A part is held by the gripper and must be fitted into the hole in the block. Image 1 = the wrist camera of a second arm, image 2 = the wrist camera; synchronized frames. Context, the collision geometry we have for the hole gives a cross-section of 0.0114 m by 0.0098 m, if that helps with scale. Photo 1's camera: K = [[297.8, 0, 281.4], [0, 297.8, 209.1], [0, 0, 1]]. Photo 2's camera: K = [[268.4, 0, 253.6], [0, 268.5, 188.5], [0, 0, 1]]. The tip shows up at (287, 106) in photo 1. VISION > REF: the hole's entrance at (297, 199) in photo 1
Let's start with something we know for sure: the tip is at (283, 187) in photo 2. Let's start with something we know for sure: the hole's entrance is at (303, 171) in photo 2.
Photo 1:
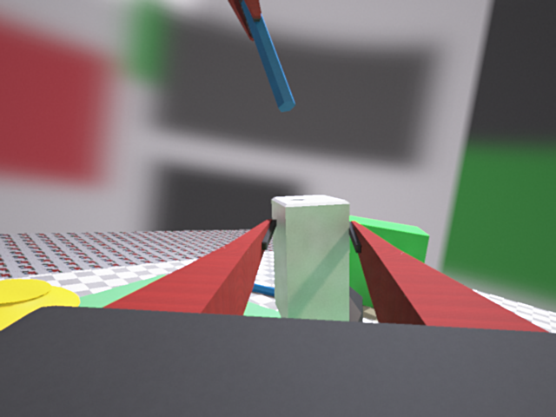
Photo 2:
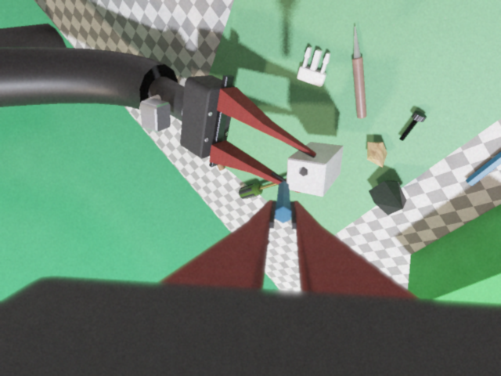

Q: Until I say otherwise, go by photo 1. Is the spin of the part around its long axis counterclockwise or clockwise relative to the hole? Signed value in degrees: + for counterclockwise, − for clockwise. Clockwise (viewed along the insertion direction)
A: 3
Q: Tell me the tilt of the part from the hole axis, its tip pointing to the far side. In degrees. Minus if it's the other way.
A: -20
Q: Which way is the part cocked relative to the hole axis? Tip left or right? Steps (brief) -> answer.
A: Tip at (287, 106)
50 mm back along its center line: (260, 34)
If it were straight, that would be at (284, 9)
The difference has a component of 26.1 px left
At about 1.77 px/mm, that's 26.1 / 1.77 = 14.7 mm
Its back end leans asin(14.7 / 50) = 17° that way, so its tip points right
Answer: right
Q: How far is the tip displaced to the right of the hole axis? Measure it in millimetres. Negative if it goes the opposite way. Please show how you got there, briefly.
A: Tip at (287, 106), hole at (297, 199)
Gap along the axis ≈ 52.1 mm
Pushed straight in, it lands at (289, 199)
Its miss has a component of 8.0 px left
Scale that way ≈ 1.73 px/mm
Offset = 8.0 / 1.73 = 4.6 mm
Answer: -4.6
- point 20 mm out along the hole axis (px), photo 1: (296, 164)
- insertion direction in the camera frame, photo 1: [0.03, 0.99, 0.14]
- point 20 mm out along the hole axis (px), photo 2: (295, 178)
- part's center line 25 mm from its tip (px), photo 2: (283, 194)
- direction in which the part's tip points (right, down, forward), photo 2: [0.11, -0.23, 0.97]
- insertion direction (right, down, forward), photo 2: [0.50, -0.38, 0.78]
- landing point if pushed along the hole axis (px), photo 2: (305, 167)
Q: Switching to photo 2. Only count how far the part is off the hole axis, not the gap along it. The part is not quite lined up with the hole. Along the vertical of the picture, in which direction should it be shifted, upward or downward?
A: Downward
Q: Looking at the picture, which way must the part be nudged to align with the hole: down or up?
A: Down
